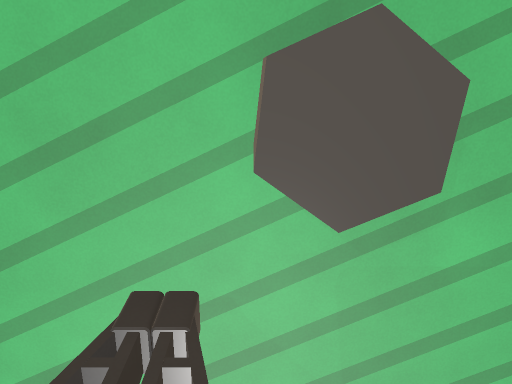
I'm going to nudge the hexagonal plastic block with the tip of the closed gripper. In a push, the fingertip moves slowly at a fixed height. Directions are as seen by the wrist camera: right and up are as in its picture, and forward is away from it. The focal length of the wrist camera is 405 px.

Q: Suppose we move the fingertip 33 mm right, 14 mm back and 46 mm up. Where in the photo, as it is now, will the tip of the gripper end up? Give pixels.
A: (280, 149)

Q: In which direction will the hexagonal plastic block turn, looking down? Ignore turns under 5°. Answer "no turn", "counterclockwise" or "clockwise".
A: clockwise
